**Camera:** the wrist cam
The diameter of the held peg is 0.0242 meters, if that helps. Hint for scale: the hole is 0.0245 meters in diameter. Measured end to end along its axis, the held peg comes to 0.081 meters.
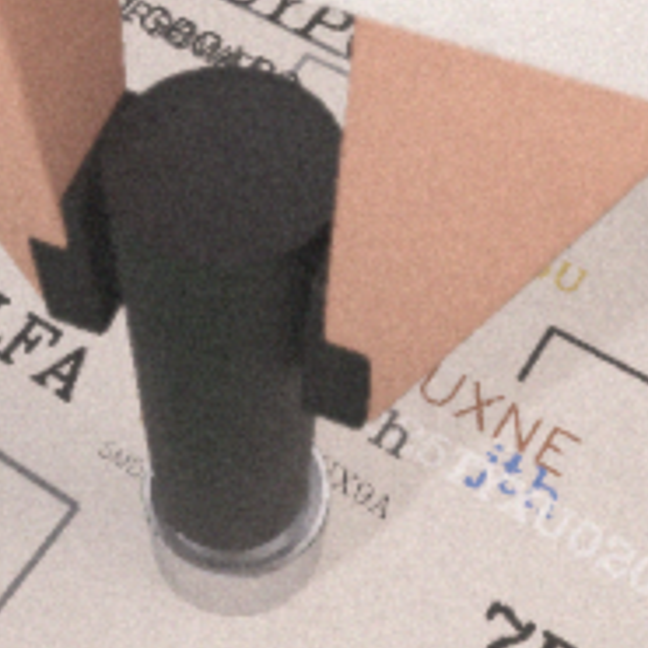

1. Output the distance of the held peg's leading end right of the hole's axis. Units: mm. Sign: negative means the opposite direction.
-1
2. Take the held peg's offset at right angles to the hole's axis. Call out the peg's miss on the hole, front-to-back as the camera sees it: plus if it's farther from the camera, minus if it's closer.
-2 mm
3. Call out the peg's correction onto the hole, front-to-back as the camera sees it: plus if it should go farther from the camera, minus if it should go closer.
+2 mm
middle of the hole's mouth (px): [236, 486]
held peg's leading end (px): [230, 478]
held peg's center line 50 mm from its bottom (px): [228, 318]
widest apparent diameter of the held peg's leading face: 154 px
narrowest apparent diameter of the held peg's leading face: 142 px
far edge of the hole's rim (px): [235, 418]
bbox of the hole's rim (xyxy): [161, 418, 311, 558]
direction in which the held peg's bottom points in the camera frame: [0.02, 0.47, 0.88]
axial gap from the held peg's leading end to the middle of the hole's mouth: 7 mm
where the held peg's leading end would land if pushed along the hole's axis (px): [231, 495]
